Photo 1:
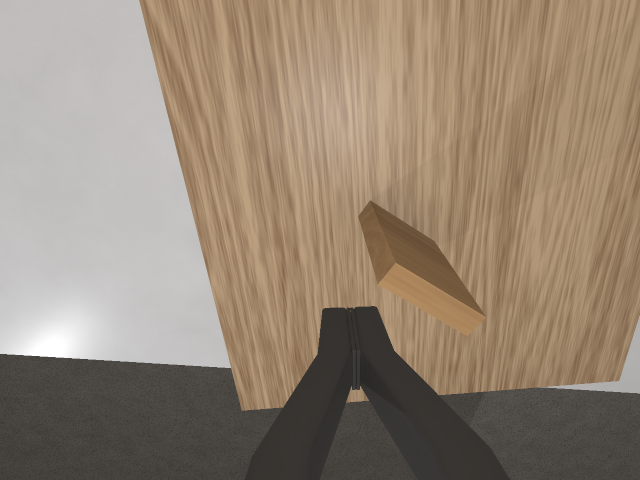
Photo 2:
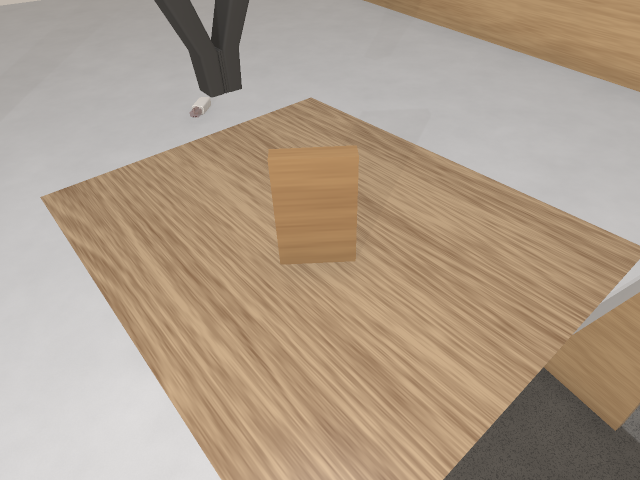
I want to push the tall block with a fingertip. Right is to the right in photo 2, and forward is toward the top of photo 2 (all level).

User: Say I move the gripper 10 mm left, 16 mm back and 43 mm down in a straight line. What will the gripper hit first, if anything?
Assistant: Nothing
